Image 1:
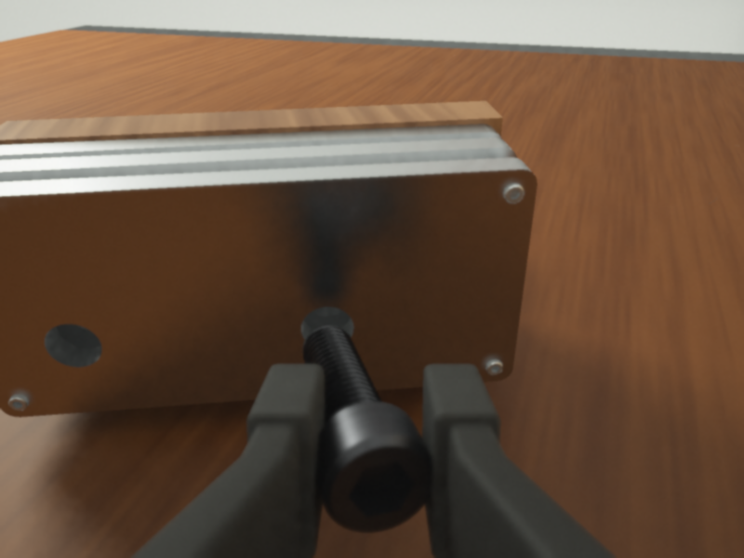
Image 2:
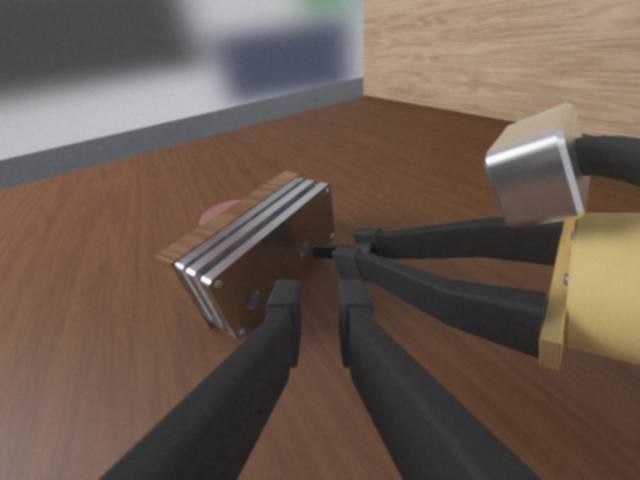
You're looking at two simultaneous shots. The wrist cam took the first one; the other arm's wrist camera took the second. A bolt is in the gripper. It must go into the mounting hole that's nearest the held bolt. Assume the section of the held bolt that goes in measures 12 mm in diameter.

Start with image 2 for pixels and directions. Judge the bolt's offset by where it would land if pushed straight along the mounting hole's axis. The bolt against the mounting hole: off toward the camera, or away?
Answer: toward the camera
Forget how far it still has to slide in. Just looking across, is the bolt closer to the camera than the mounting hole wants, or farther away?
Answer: closer
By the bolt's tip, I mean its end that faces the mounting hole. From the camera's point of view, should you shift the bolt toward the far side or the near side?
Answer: The far side
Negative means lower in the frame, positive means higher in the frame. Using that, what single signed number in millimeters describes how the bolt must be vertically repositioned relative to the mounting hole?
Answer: -2.2 mm
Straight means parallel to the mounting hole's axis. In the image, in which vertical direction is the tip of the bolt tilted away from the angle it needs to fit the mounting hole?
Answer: Down
